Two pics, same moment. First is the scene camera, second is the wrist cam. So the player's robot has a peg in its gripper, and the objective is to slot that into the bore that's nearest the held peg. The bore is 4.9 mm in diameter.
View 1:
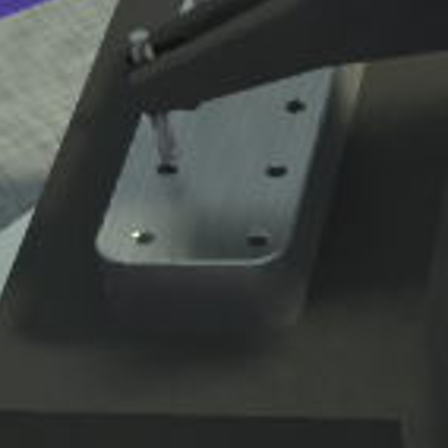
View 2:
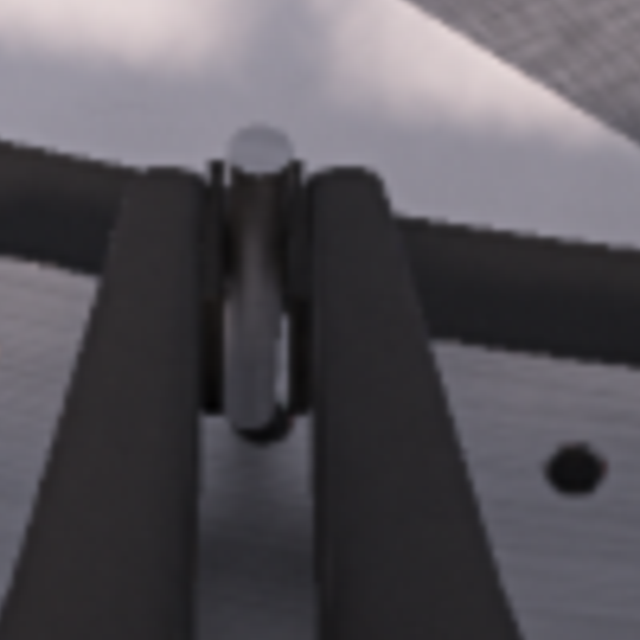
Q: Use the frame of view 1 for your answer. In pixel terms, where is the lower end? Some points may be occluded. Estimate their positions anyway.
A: (169, 157)
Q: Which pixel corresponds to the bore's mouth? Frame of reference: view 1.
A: (167, 168)
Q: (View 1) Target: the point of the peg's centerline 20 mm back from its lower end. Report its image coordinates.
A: (151, 88)
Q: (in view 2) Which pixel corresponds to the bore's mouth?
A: (263, 418)
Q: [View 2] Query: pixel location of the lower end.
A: (248, 407)
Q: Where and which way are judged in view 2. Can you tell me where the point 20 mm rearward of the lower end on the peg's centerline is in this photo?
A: (254, 274)
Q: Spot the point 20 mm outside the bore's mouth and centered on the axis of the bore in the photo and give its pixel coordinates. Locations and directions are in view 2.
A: (263, 298)
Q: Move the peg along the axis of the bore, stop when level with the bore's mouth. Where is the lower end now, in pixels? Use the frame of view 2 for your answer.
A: (248, 429)
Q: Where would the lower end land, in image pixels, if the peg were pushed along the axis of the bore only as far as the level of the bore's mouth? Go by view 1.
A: (172, 171)
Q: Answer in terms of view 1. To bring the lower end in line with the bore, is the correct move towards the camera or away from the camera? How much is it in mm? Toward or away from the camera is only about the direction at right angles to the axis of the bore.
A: 1 mm away
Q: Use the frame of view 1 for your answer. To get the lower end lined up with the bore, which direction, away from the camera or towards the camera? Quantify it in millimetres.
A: 1 mm away
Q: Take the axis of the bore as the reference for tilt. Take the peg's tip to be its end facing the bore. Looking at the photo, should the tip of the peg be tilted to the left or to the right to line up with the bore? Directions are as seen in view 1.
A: To the left.
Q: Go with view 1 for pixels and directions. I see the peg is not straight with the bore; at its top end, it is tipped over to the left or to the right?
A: It is tipped to the left.
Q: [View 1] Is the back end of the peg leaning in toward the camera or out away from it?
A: away
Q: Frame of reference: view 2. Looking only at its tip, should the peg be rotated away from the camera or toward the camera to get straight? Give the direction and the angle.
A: Away from the camera, 2°
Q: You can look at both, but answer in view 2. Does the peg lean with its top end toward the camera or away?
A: away
